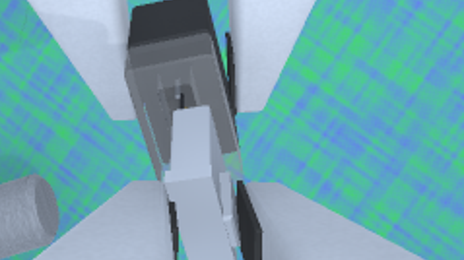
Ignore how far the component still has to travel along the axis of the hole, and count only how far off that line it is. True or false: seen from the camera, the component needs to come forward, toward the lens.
False

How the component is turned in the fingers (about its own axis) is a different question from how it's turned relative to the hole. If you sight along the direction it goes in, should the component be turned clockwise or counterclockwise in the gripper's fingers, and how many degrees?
Clockwise, 15 degrees

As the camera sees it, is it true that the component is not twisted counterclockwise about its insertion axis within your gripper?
No

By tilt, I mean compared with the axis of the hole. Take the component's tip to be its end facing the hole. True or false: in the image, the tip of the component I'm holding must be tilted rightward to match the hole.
False

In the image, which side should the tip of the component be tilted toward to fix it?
Left

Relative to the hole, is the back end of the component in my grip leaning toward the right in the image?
No

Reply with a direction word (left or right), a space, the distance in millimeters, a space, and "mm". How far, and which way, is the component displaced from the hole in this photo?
right 2.6 mm
